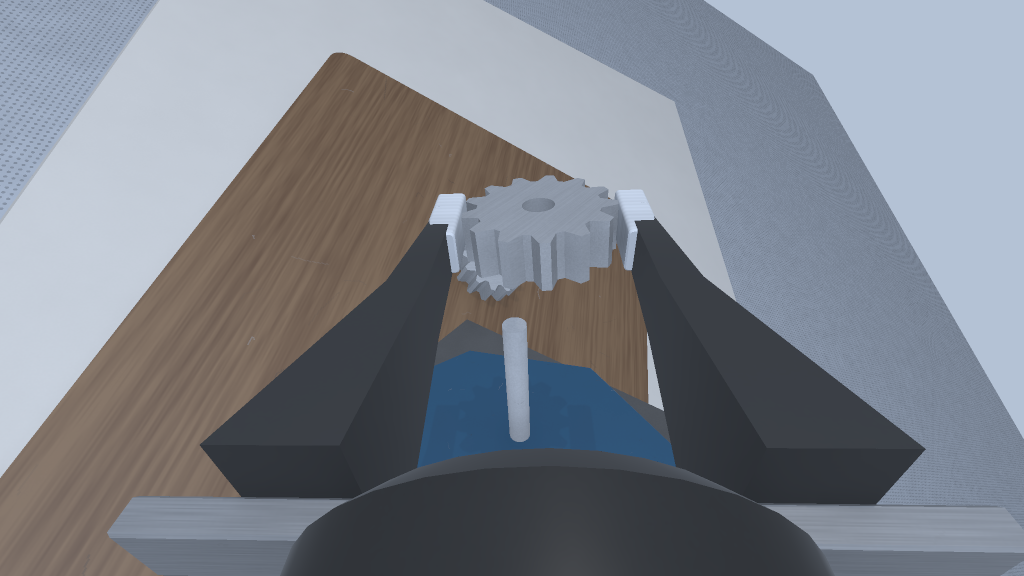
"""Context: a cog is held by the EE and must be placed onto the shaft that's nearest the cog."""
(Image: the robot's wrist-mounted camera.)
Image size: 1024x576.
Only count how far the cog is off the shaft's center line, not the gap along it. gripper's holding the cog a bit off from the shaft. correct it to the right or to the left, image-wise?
to the left
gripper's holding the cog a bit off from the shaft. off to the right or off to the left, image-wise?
to the right
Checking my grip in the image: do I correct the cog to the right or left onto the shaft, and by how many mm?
Left, 10.4 mm
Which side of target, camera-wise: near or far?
Near.
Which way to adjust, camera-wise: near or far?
Far.
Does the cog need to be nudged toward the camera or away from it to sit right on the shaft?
Away from it
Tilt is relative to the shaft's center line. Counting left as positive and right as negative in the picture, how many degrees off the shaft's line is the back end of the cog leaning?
2°
